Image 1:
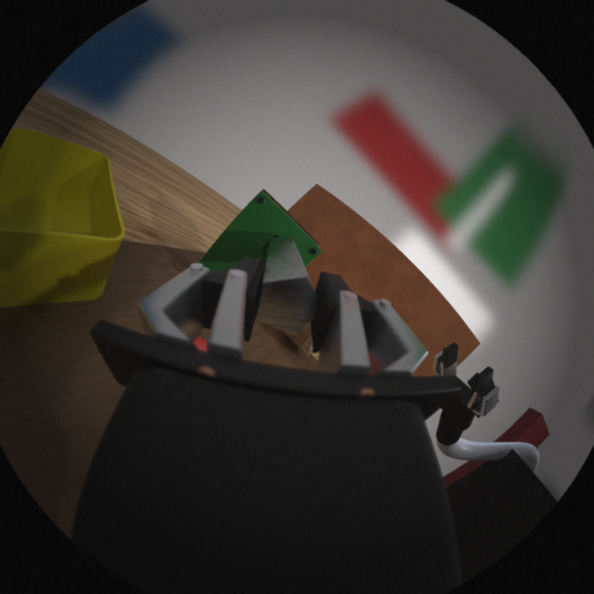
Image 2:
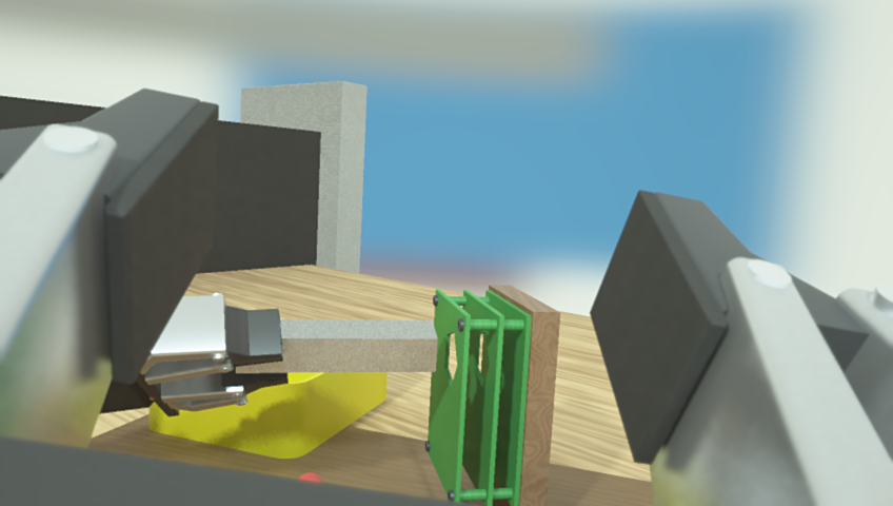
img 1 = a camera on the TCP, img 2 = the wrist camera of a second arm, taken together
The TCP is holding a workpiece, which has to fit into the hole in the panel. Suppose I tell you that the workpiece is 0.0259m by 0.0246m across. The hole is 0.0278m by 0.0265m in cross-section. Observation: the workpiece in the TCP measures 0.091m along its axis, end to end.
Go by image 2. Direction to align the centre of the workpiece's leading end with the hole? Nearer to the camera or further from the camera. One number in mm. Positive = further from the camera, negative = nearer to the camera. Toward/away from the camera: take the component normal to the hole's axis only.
1

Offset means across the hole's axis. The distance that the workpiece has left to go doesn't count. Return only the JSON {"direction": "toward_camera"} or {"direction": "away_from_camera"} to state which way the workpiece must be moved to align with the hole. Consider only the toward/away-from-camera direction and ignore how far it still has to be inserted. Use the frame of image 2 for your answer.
{"direction": "away_from_camera"}

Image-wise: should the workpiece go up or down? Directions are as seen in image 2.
Down

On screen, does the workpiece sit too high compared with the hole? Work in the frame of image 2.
Yes

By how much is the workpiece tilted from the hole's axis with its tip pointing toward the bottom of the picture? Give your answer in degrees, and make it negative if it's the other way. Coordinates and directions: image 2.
0
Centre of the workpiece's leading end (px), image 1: (282, 250)
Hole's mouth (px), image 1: (278, 251)
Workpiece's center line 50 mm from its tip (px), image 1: (284, 271)
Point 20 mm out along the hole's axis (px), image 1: (278, 257)
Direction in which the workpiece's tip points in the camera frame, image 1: [-0.09, -0.44, 0.89]
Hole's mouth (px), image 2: (450, 357)
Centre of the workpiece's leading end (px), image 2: (432, 348)
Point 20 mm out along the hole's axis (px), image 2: (410, 357)
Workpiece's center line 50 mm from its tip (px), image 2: (328, 348)
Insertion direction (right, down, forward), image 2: [0.98, 0.03, 0.21]
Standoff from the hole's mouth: 9 mm
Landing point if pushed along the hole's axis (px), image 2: (451, 348)
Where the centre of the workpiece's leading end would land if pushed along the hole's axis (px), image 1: (282, 247)
